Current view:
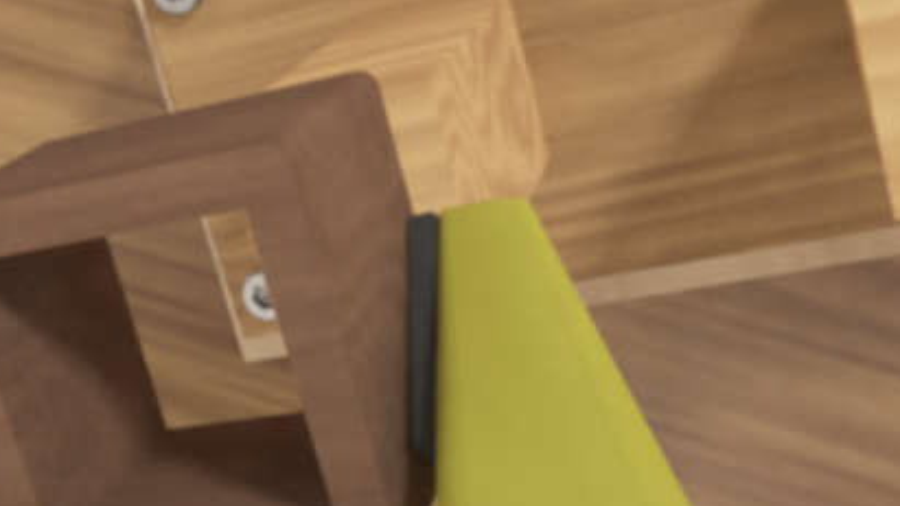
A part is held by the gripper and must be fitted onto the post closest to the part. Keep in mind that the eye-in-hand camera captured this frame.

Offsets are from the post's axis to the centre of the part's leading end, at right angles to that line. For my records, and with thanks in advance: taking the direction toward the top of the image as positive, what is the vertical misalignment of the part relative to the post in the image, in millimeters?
+1.0 mm
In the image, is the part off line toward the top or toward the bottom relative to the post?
Toward the top
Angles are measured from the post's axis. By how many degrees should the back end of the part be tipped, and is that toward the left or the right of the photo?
2.4°, toward the right.
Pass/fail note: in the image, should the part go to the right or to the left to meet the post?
To the right
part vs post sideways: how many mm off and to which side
1.5 mm, left
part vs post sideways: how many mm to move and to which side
1.5 mm, right
